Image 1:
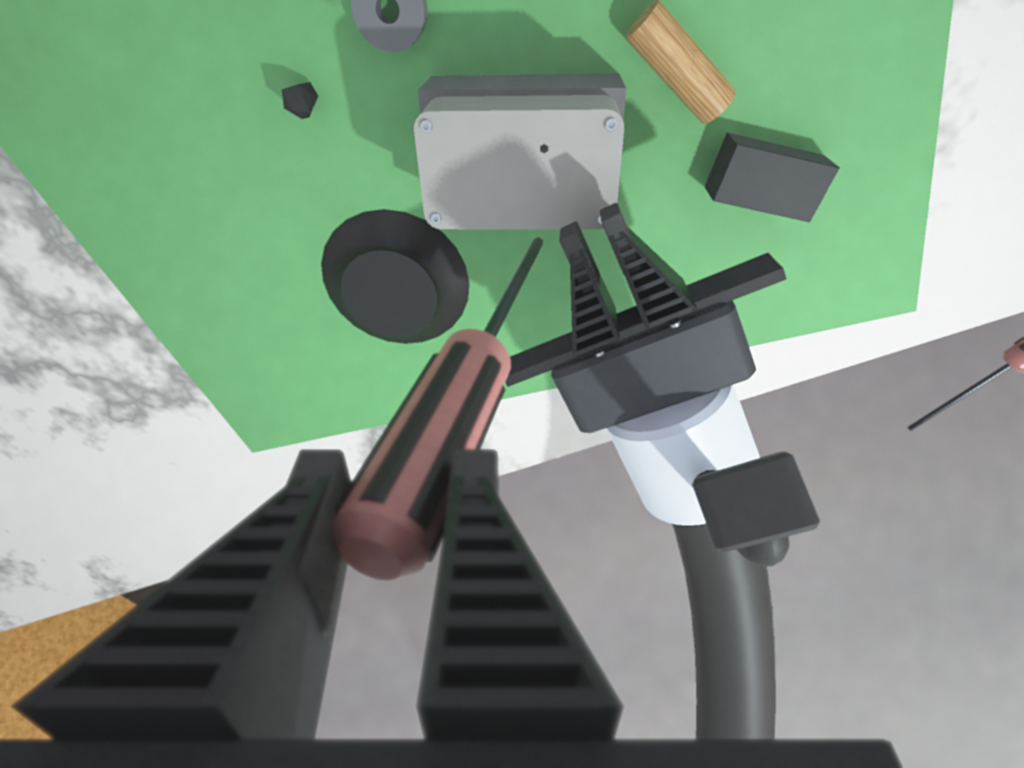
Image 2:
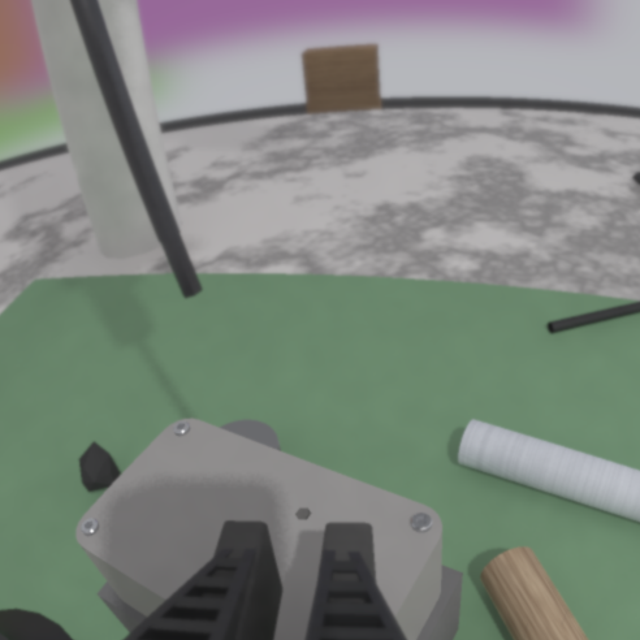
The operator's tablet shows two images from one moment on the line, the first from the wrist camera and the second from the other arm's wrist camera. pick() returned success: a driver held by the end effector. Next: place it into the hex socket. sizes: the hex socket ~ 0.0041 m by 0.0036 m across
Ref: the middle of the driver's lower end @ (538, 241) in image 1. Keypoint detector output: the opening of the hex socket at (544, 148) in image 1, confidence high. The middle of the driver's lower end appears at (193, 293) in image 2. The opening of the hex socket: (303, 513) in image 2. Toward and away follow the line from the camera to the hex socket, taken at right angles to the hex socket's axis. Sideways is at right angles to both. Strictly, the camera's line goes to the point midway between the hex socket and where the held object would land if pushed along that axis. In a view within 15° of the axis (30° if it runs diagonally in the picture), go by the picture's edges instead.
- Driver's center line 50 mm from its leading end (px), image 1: (499, 316)
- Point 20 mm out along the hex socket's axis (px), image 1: (543, 163)
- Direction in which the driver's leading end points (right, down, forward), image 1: [0.25, -0.60, 0.76]
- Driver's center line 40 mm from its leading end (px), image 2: (100, 51)
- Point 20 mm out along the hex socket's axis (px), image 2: (288, 457)
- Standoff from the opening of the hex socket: 69 mm
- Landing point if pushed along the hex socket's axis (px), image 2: (274, 547)
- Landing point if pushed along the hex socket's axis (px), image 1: (542, 176)
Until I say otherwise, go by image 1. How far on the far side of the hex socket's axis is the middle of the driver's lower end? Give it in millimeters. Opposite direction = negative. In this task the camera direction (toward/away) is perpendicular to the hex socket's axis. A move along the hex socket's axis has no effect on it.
12
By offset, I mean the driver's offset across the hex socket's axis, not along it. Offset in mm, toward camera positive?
-12 mm
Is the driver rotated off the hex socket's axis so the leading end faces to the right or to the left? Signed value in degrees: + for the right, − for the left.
11
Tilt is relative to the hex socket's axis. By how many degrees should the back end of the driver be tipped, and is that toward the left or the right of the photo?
11°, toward the right.
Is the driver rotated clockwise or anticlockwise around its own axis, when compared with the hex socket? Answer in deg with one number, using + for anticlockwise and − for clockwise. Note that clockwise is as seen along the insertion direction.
-1
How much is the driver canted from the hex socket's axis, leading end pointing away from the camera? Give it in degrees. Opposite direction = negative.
0
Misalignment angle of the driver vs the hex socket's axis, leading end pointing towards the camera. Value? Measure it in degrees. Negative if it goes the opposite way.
0
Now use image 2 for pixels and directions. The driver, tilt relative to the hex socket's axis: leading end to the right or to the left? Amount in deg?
Right, 7 degrees
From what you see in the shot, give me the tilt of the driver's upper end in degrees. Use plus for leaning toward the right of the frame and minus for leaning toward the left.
-7°
